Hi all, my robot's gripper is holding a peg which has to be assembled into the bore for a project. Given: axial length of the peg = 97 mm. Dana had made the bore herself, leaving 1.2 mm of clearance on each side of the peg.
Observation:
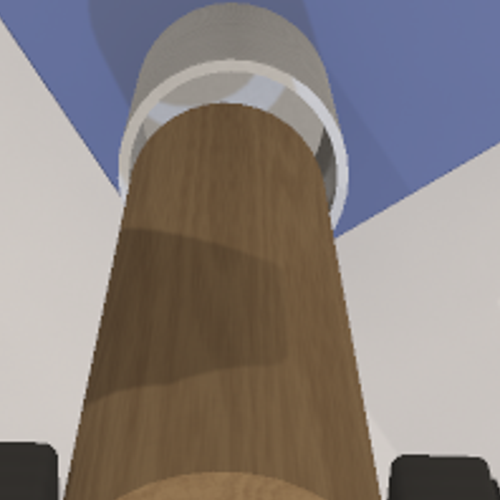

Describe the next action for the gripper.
It's lined up and straight, so guide it straight in.
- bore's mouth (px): (233,177)
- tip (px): (227,201)
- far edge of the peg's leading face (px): (226,294)
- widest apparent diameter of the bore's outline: 208 px
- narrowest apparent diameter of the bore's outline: 202 px
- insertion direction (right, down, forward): [-0.06, -0.47, 0.88]
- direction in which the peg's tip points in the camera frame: [-0.06, -0.48, 0.88]
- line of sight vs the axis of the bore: 16 degrees
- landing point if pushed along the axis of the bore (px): (227,180)
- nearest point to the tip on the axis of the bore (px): (233,197)
